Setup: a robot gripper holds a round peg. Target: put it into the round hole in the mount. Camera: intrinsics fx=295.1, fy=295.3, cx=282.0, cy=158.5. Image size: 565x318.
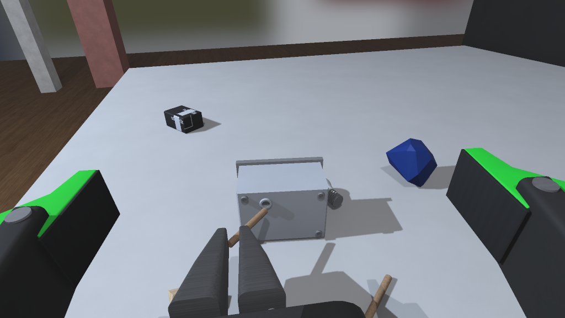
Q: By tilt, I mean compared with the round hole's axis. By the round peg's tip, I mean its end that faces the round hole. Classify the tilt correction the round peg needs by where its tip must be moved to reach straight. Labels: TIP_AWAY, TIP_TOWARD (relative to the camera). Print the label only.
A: TIP_TOWARD

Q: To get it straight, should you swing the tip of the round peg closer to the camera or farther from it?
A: closer

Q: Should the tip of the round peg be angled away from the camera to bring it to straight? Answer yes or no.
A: no

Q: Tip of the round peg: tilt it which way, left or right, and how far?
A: 34.6° to the left
